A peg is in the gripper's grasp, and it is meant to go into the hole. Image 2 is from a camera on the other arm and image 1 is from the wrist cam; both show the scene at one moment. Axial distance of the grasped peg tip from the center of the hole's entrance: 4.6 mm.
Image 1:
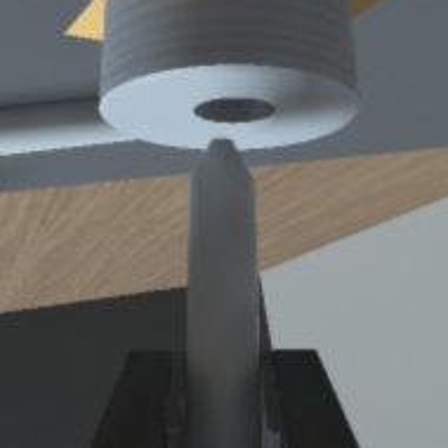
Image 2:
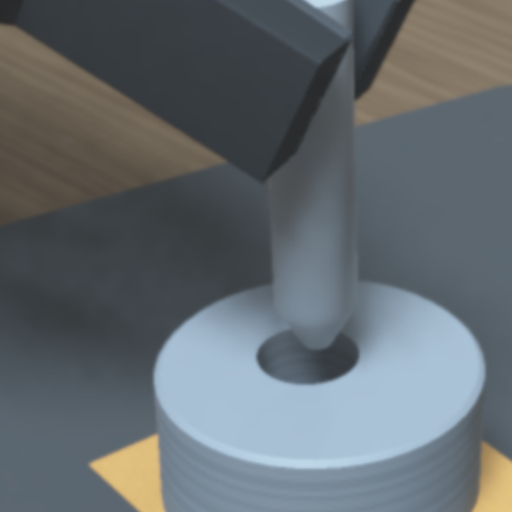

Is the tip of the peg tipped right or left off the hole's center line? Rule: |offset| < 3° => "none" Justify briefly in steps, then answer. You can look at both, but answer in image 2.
Tip at (317, 341)
30 mm back along its center line: (311, 153)
If it were straight, that would be at (315, 152)
The difference has a component of 3.3 px left
At about 7.68 px/mm, that's 3.3 / 7.68 = 0.4 mm
Its tail end leans asin(0.4 / 30) = 1° that way, so its tip points right
Answer: none
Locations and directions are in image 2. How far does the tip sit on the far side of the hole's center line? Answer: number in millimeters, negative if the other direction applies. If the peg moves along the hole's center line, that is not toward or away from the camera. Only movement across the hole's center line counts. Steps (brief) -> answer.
Image 2: tip at (317, 341), hole at (308, 355)
Image 1: tip at (221, 141), hole at (234, 110)
Let g be the gap along the axis, d the offset away from image 2's camera, and s the offset to the right in image 2
s ≈ 1.3 mm
In image 2 it looks 1.9 mm out along the axis: 0.82 g + 0.57 d = 1.9
In image 1 it looks -2.4 mm across the axis (right is positive): 0.89 d + 0.46 s = -2.4
Solving: g = 4.7 mm, d = -3.4 mm
Answer: -3.4
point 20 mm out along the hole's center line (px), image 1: (237, 229)
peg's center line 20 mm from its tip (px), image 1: (222, 260)
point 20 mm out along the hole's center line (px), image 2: (306, 234)
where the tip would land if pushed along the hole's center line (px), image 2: (317, 368)
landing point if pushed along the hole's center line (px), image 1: (221, 115)
